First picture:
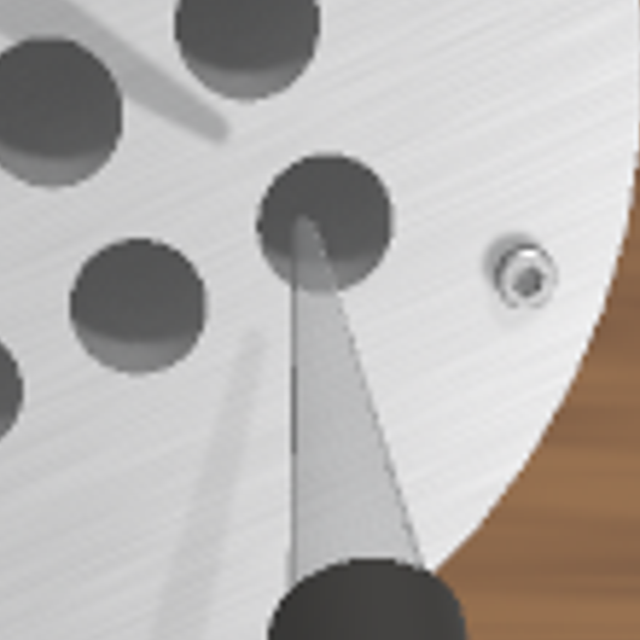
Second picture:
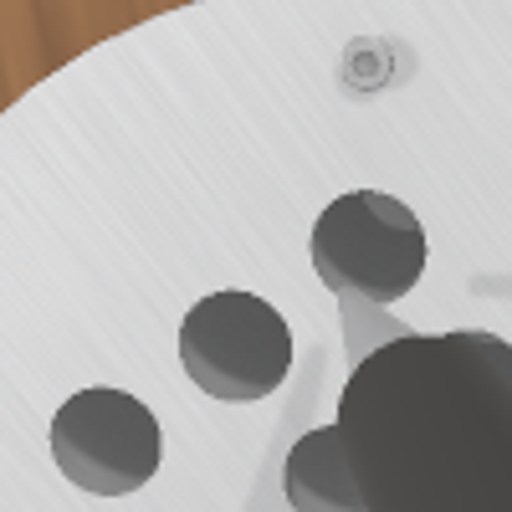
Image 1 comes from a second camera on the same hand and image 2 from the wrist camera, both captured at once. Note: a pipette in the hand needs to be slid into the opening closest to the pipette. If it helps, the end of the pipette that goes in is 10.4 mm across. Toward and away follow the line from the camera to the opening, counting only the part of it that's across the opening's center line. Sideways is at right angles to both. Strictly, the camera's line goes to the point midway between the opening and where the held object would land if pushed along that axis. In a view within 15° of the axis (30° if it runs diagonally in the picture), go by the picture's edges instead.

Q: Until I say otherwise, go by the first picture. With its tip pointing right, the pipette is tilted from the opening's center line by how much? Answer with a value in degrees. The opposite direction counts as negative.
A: 9.2

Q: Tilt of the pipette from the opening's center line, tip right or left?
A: Right
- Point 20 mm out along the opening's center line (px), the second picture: (345, 287)
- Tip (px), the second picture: (347, 295)
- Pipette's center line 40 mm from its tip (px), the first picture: (356, 572)
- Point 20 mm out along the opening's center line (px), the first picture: (371, 325)
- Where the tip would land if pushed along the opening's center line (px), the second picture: (355, 282)
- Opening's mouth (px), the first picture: (325, 224)

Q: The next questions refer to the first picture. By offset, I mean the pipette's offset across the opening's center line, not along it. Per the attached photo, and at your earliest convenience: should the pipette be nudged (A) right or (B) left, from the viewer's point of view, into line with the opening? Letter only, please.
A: A
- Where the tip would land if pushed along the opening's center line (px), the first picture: (290, 198)
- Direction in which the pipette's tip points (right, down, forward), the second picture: [-0.24, -0.36, 0.90]

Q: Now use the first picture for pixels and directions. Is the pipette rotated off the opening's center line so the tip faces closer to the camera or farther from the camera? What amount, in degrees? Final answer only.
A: Closer, 10.0°
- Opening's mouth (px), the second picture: (368, 248)
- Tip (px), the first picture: (304, 230)
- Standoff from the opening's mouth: 0.0066 m
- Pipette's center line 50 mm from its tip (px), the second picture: (433, 434)

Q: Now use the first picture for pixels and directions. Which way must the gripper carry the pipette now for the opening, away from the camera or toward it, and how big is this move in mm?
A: Away from the camera, 3.2 mm.

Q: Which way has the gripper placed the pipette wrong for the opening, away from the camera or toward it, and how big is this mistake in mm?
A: Toward the camera, 3.2 mm.

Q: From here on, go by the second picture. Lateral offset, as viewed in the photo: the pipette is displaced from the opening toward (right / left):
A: Left

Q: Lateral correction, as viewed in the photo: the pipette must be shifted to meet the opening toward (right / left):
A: Right
